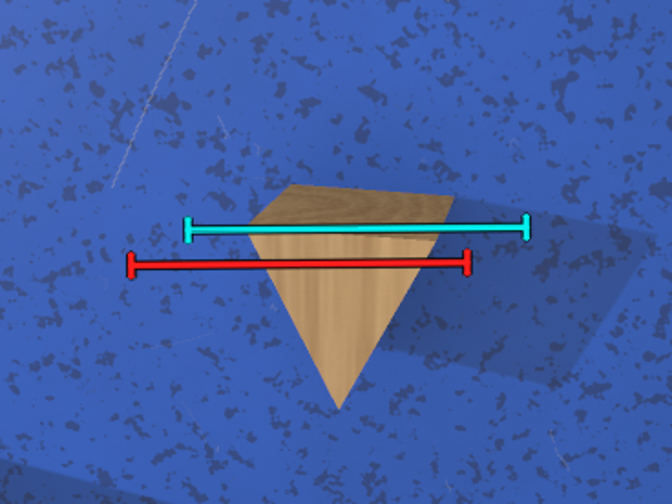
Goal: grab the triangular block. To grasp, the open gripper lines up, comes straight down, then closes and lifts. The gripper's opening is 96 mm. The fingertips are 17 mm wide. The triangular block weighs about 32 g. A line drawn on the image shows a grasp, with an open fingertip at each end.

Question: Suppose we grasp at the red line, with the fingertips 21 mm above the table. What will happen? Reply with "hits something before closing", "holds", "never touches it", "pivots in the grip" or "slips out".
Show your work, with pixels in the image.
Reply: Open fingertips: (131, 265) and (467, 262)
Way in: clear.
The fingers overlap it by 22 mm from their tips.
Width at the pads: 40 mm
Once gripped, the pads press on it about 25° from head-on.
Weight: about 32 g
Center of mass: (357, 267), 2 mm horizontally from the middle of where it's gripped
The pads can hold that.
Answer: holds
